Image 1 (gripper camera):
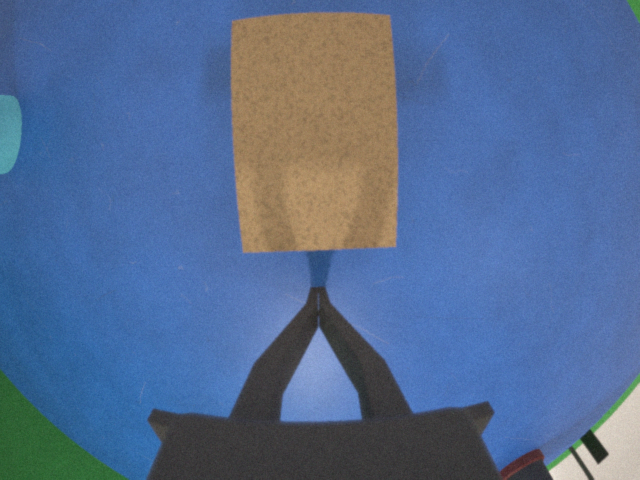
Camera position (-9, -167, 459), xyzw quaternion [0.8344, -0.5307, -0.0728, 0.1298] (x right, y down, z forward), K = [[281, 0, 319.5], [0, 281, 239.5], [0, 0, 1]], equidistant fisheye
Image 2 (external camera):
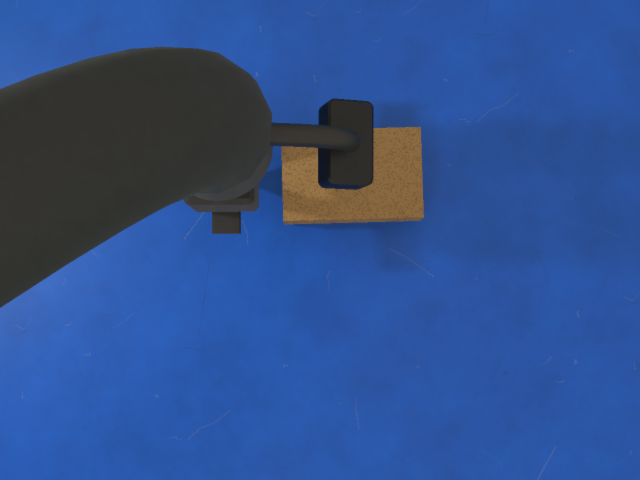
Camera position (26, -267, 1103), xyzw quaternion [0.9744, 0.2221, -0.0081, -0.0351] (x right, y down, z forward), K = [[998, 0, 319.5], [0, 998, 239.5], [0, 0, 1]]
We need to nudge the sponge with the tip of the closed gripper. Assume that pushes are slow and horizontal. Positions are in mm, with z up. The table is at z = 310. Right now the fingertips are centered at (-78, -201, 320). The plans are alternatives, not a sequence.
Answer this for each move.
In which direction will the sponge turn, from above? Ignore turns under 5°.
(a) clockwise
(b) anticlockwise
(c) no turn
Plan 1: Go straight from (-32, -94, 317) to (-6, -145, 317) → c
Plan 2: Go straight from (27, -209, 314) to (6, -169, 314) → c
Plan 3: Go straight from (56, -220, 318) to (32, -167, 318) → b
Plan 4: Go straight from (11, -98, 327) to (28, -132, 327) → a
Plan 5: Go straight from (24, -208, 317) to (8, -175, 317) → c
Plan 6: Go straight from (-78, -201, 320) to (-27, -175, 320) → c
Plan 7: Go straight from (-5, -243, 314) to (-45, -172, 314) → a
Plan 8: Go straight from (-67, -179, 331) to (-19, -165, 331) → c
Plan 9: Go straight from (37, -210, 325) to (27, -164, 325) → b
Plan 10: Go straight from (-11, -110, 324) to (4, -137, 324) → a
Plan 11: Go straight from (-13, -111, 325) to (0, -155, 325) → c
